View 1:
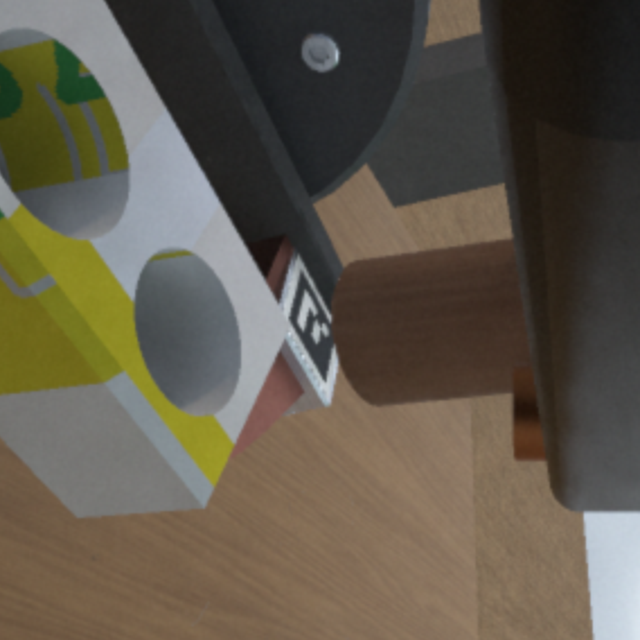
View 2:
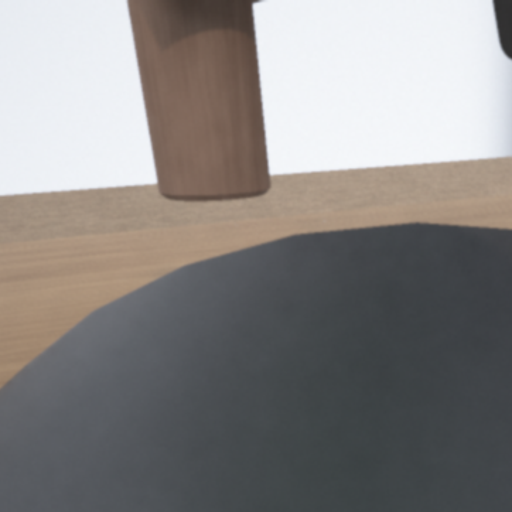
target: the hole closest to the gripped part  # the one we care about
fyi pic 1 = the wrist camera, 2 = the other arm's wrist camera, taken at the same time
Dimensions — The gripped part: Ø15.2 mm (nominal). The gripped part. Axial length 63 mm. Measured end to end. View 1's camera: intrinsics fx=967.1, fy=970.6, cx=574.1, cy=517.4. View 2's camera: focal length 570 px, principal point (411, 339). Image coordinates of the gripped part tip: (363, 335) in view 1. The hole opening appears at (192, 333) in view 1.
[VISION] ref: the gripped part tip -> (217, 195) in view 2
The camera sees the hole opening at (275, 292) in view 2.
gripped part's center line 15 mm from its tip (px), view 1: (497, 318)
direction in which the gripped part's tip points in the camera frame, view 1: [-0.96, 0.06, 0.26]
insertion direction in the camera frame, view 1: [-0.96, 0.06, 0.26]
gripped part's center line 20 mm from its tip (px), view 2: (196, 37)
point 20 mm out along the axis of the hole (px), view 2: (262, 160)
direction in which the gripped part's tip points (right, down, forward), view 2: [0.01, 0.93, 0.36]
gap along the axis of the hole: 15.6 mm
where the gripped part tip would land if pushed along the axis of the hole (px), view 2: (231, 300)
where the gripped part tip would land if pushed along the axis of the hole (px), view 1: (233, 351)

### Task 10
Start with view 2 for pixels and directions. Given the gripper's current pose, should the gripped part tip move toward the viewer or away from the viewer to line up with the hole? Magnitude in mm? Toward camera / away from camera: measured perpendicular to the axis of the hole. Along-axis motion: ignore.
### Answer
away, 2.1 mm

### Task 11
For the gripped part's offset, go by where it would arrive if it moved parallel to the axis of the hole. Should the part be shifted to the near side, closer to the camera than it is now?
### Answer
No

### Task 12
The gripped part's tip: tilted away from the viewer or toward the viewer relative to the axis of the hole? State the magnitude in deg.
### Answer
0°

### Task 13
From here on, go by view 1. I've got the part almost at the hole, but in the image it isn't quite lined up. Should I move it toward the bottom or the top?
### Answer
top

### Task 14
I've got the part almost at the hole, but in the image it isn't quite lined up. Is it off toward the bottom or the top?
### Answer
bottom
